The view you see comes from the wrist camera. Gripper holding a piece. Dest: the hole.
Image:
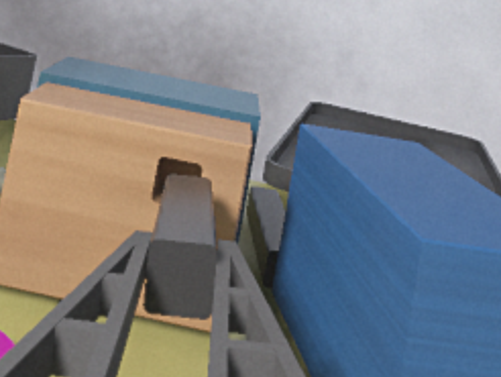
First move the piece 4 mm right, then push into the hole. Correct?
Not yet. That move goes the wrong way. Tilt the piece's back end 6.8 degrees to the far side, pivoting on its tip. Twist it 5.4 degrees clockwise, as seen from its back end. Move the piece 4 mm left. Then push it straight in.
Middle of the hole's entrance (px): (177, 183)
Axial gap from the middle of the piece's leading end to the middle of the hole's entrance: 11 mm
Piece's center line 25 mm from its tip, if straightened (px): (179, 233)
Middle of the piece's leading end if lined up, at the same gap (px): (173, 194)
